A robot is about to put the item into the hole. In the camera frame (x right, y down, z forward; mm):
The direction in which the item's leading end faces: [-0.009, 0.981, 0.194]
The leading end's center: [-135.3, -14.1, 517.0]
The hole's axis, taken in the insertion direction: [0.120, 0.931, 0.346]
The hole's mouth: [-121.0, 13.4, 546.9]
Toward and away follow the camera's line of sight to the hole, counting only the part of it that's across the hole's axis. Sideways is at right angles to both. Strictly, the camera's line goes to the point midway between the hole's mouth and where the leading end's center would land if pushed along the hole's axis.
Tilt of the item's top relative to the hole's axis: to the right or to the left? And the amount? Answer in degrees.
Right, 10 deg
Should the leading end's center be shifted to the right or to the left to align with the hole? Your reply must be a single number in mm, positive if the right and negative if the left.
14.7
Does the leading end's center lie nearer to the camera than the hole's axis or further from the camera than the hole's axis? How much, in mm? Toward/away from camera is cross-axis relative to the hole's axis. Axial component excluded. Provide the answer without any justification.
Nearer, 14.8 mm
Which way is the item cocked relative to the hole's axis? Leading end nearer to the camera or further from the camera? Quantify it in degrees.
Nearer, 7 deg
